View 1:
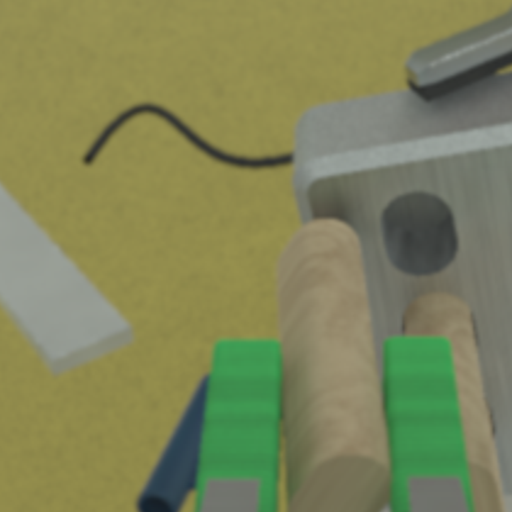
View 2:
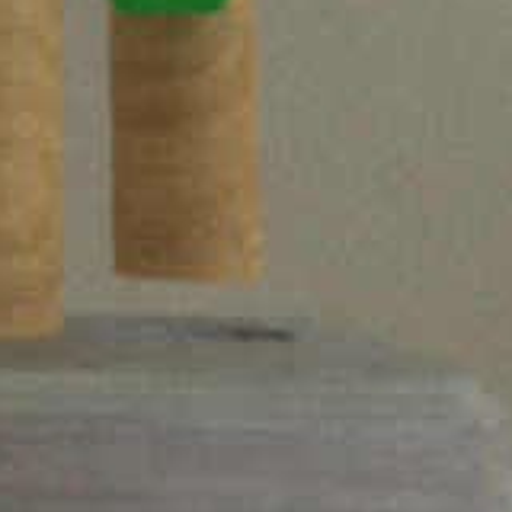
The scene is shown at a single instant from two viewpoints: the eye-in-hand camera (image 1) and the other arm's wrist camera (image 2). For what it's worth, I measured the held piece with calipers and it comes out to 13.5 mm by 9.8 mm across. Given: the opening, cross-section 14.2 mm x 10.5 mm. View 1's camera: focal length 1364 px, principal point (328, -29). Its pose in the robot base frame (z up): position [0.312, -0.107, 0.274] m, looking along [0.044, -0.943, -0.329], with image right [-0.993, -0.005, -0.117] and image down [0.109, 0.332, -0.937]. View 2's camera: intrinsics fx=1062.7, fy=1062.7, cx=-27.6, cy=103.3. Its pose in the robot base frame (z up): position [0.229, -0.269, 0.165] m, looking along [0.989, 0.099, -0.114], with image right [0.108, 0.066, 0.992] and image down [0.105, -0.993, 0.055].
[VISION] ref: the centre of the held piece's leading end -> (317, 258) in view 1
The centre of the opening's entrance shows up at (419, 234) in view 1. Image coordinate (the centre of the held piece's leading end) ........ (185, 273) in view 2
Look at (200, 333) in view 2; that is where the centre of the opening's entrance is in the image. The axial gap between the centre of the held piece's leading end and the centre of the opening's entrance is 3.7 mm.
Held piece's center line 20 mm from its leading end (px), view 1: (326, 351)
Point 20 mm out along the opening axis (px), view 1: (429, 321)
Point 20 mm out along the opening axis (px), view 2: (197, 71)
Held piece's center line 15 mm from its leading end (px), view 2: (181, 106)
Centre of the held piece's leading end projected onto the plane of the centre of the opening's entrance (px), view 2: (186, 315)
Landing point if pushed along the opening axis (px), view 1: (317, 243)

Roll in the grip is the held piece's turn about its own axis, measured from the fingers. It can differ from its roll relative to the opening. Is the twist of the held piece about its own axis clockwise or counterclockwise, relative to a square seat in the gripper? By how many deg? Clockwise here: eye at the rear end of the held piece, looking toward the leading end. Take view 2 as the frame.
Clockwise, 31°

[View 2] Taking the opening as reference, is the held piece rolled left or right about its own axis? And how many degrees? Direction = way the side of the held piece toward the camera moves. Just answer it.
Left, 42°

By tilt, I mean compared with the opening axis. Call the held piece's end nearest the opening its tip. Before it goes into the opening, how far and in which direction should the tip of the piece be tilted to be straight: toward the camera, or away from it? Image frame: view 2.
3° toward the camera

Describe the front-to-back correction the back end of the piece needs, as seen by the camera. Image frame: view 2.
Leaning away from the camera

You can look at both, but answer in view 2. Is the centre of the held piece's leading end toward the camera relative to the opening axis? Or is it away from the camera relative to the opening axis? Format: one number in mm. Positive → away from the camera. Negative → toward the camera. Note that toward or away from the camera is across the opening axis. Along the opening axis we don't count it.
14.4

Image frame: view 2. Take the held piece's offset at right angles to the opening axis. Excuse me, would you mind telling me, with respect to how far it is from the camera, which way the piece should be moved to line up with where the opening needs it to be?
Nearer the camera

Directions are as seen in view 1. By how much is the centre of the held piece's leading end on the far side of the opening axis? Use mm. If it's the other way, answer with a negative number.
0.7
